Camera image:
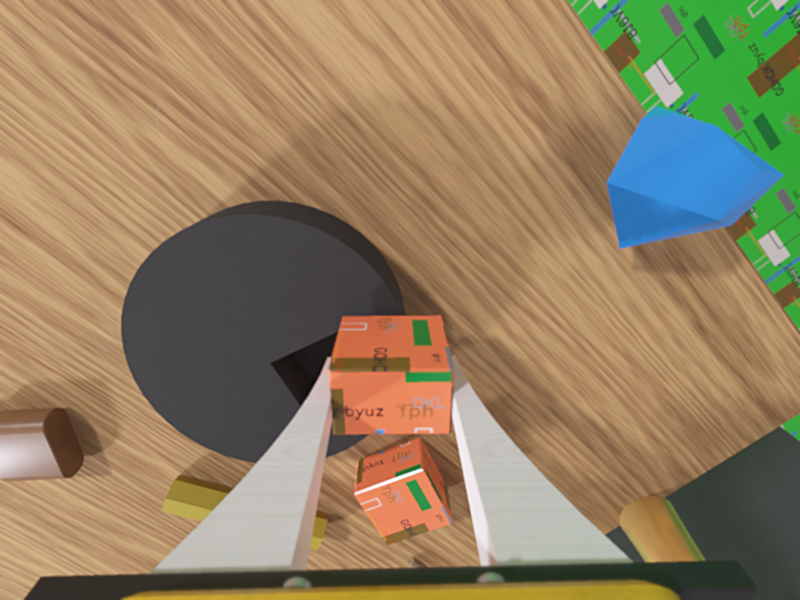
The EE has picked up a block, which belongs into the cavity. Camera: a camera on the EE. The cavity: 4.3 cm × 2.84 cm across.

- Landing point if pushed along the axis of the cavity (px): (392, 336)
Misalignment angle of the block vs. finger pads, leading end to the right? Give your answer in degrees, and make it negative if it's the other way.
0.5
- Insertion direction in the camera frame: [-0.02, -0.38, 0.92]
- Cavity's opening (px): (328, 368)
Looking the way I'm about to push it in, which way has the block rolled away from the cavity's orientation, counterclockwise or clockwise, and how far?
Clockwise, 26.3°.
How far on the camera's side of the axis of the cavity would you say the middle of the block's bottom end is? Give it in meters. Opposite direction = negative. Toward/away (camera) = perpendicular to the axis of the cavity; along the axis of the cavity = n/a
0.0203
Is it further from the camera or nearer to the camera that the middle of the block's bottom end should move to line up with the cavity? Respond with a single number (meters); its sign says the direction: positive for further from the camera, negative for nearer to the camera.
0.0203
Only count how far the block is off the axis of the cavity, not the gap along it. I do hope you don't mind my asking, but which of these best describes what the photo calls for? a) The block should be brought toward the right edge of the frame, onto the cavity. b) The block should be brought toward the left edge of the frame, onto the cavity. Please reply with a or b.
b
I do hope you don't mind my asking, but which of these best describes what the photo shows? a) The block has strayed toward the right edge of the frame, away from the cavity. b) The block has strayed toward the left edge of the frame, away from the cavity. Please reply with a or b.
a
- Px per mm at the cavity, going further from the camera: 1.9
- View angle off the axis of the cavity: 32.3°
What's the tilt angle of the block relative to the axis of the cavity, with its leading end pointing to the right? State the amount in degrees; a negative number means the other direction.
0.4
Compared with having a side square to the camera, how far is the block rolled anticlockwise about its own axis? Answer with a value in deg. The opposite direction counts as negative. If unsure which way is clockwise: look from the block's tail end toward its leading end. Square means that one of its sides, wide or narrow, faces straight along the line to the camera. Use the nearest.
0.9
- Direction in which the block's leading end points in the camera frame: [-0.01, -0.37, 0.93]
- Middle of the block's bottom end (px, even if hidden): (392, 343)
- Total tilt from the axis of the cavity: 0.9°
